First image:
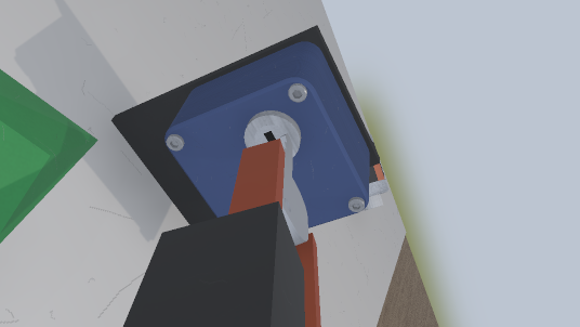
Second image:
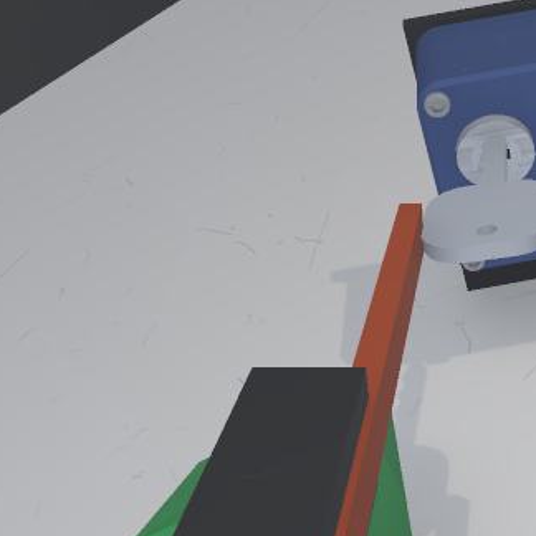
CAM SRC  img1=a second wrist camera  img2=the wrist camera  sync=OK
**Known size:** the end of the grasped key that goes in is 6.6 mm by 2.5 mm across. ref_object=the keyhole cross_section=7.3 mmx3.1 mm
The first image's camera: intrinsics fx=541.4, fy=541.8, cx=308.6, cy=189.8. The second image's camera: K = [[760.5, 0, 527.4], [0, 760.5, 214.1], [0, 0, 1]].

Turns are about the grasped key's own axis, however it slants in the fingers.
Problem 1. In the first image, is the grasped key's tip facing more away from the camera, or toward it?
away
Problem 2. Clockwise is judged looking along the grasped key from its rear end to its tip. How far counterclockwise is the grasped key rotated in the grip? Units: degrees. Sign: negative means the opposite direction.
9
